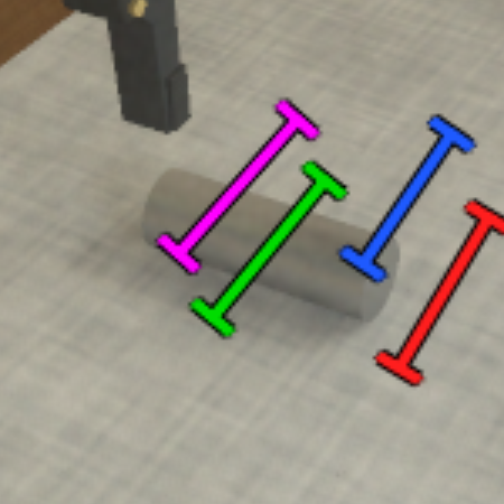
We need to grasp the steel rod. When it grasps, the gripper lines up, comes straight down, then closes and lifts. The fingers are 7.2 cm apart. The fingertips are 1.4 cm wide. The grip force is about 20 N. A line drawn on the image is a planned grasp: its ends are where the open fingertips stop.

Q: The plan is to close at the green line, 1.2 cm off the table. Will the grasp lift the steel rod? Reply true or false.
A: true
